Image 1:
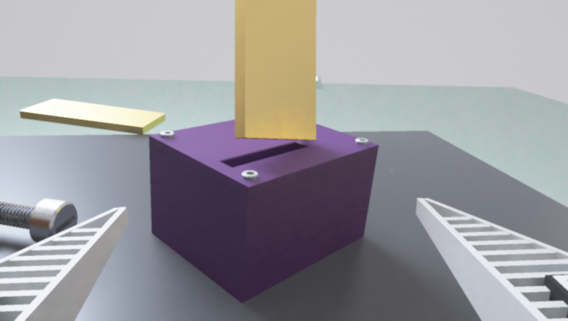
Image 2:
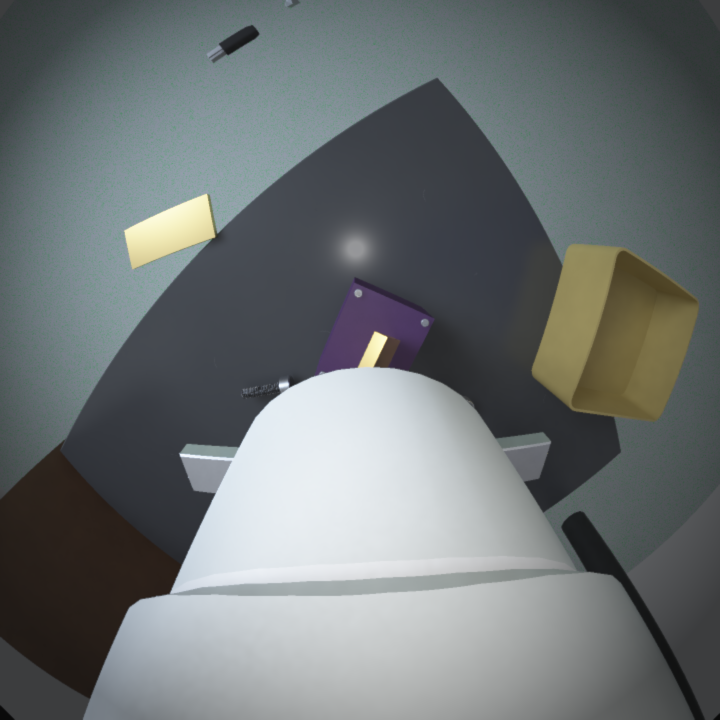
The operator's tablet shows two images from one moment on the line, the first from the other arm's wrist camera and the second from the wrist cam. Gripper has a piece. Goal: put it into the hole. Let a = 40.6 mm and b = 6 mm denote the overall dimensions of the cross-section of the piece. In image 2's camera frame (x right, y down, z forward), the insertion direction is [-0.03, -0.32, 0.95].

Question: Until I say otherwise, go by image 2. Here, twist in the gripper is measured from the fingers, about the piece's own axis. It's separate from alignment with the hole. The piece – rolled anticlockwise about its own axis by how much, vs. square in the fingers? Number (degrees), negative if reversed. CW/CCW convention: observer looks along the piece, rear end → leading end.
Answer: -27
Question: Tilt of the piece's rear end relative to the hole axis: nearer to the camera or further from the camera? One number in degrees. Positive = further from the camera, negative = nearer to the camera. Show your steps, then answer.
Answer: Leading end at [384, 364]
30 mm back along its center line: [380, 366]
If it were straight, that would be at [388, 380]
The difference has a component of 14.3 px nearer to the camera
At about 1.44 px/mm, that's 14.3 / 1.44 = 9.9 mm
Its rear end leans asin(9.9 / 30) = 19° that way, so its leading end points further from the camera
Answer: -19
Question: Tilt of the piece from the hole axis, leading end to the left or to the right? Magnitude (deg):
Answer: Right, 7 degrees
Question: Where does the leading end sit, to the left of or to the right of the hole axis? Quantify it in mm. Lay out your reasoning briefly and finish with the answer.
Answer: Leading end at [384, 364], hole at [380, 368]
Gap along the axis ≈ 4.8 mm
Pushed straight in, it lands at [384, 361]
Its miss has a component of 4.7 px to the right
Scale that way ≈ 1.34 px/mm
Offset = 4.7 / 1.34 = 3.5 mm
Answer: Right, 3.5 mm
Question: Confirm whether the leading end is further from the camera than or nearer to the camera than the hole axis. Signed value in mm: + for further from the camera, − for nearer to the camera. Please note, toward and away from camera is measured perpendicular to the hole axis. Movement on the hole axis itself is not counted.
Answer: -4.5
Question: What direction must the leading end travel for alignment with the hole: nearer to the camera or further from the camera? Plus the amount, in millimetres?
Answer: Further, 4.5 mm
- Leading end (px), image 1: [278, 139]
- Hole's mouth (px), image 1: [267, 153]
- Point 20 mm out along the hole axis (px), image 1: [270, 104]
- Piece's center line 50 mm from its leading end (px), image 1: [278, 16]
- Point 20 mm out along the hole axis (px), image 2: [383, 378]
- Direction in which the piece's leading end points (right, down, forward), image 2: [0.17, -0.02, 0.99]
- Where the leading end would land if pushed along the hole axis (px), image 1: [277, 150]
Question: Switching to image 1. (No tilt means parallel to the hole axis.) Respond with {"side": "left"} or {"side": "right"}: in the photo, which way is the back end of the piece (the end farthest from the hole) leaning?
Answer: {"side": "left"}
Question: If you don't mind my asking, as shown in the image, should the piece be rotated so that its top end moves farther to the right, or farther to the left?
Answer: Its top end should move 4° farther to the right.
